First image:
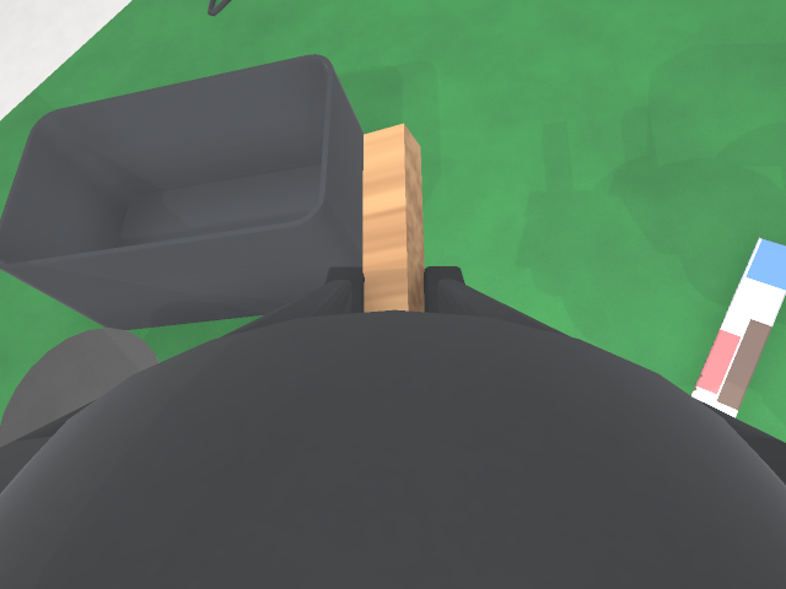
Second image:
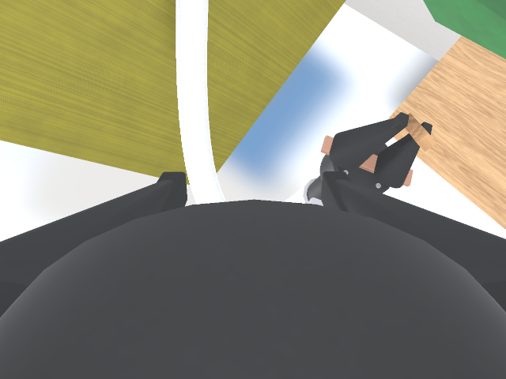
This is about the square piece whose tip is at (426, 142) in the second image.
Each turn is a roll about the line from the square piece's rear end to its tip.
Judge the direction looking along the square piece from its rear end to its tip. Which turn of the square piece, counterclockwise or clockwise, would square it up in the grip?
clockwise
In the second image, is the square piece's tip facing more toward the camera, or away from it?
toward
